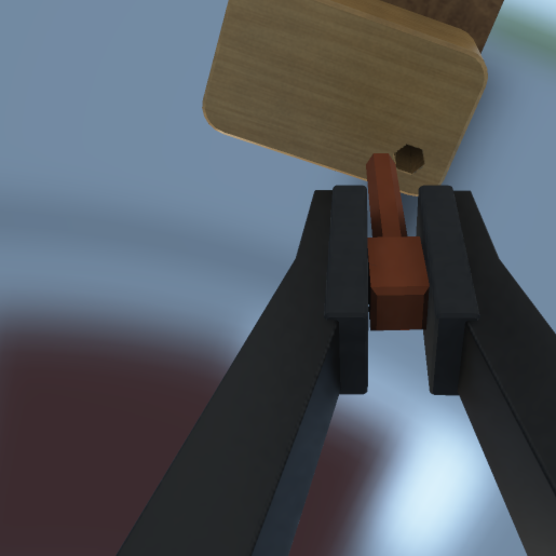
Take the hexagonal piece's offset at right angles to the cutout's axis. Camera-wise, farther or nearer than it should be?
Nearer
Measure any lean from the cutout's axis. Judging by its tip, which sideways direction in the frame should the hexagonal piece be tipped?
Right
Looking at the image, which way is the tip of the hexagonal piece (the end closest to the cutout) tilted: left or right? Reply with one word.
left
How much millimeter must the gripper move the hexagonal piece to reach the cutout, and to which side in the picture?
7.0 mm to the right
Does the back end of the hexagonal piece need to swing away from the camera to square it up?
No
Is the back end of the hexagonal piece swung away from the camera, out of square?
Yes
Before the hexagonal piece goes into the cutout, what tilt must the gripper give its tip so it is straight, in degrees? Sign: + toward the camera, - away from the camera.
-5°
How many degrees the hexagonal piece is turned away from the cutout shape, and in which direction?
19° counterclockwise
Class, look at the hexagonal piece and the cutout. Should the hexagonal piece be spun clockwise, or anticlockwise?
clockwise
